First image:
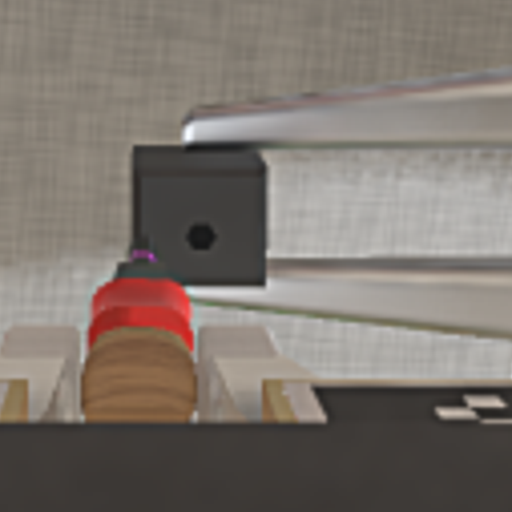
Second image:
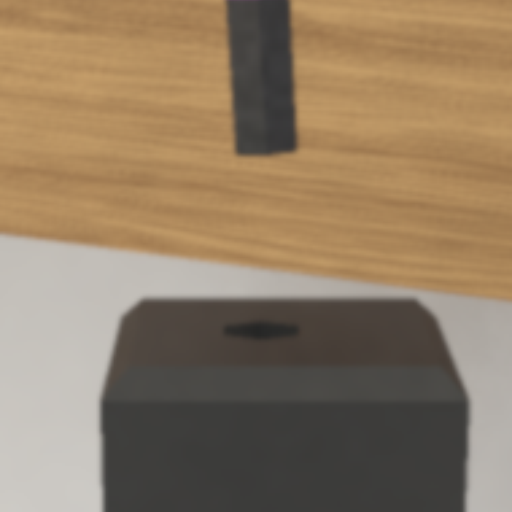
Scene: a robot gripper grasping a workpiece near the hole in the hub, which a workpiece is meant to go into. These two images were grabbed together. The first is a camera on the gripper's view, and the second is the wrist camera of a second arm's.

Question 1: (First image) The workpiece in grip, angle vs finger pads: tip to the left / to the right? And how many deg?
1° right
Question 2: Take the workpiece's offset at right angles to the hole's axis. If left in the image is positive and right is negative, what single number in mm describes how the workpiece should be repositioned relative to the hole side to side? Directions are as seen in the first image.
-9.1 mm
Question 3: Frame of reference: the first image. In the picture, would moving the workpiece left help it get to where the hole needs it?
No
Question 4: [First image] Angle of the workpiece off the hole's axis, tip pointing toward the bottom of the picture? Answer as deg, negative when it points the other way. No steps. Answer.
-4
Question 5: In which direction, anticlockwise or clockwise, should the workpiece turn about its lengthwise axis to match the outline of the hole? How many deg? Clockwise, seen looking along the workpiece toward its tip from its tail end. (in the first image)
Hard to tell from this view: probably between 15° clockwise and 20° anticlockwise. I'd look again from closer, or from another side.
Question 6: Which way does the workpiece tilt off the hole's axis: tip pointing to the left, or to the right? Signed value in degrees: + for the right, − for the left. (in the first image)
0
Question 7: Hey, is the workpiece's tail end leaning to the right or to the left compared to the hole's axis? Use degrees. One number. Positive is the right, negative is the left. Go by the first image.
0
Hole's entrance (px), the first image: (201, 237)
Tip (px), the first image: (142, 247)
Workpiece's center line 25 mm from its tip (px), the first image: (140, 300)
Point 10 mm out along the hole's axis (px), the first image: (204, 251)
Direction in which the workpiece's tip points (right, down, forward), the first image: [0.02, -0.25, 0.97]
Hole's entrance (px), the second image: (261, 330)
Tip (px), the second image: (266, 151)
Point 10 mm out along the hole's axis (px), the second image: (262, 147)
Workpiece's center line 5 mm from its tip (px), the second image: (261, 62)
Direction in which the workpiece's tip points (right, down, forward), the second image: [0.06, 0.93, 0.36]
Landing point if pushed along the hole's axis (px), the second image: (266, 298)
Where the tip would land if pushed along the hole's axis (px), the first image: (142, 235)
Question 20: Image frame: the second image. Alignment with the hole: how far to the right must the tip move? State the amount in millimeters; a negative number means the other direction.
-0.2
